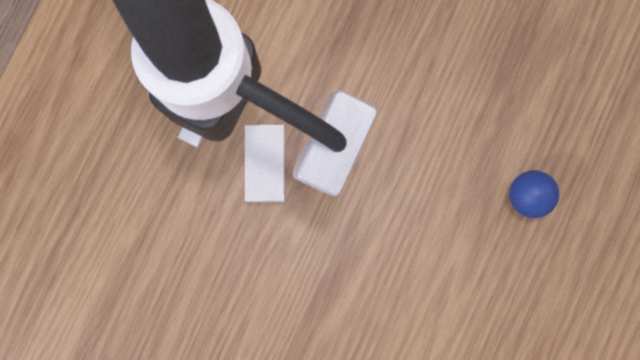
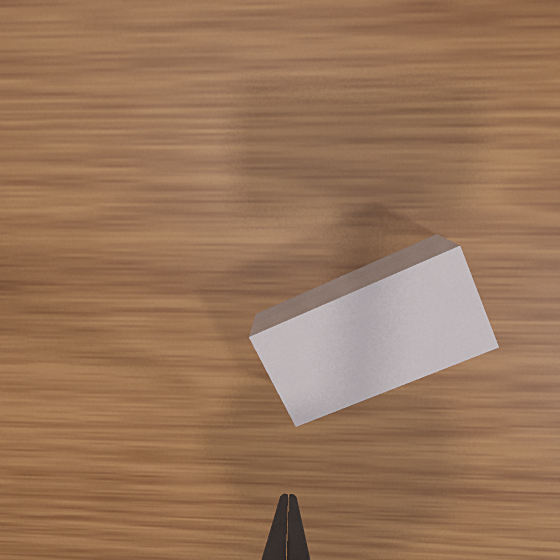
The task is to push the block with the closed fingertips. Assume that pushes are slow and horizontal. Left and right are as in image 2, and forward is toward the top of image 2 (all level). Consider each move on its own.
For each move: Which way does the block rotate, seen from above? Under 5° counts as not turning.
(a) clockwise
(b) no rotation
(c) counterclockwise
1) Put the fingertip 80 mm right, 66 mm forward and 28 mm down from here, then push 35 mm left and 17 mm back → b
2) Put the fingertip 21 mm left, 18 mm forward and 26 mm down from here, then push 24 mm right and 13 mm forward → b
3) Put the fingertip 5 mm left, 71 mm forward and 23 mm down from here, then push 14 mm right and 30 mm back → c
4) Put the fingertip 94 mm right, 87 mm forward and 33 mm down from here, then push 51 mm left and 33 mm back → b
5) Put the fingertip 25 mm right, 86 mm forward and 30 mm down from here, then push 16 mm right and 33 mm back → a
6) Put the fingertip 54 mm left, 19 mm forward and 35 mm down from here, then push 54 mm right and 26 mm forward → a
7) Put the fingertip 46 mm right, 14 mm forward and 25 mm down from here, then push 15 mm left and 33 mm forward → c
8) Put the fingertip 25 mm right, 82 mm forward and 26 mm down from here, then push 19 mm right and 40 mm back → a
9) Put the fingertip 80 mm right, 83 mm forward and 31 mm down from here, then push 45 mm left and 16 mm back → c
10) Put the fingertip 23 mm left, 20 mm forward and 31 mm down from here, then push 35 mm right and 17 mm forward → b
